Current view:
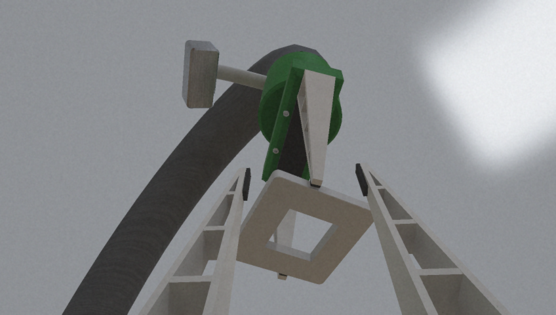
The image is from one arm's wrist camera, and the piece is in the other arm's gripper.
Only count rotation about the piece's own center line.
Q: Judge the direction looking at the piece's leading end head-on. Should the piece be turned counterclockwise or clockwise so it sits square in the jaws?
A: Counterclockwise

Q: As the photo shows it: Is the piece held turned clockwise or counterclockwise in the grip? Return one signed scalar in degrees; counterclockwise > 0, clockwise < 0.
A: -13

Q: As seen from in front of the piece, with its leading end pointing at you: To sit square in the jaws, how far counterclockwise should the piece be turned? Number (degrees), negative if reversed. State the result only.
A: 13
